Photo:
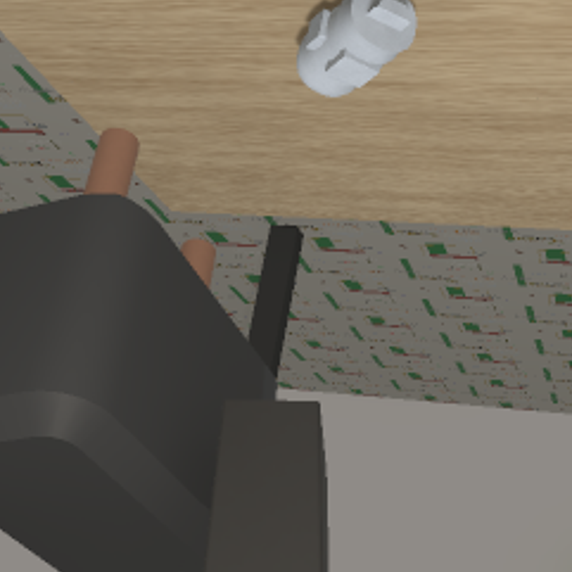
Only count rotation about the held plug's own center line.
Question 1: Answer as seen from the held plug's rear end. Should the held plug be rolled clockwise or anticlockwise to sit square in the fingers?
Clockwise

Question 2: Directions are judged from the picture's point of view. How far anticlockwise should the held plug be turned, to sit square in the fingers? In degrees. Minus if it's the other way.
-19

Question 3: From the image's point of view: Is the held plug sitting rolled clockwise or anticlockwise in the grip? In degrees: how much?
Anticlockwise, 19 deg
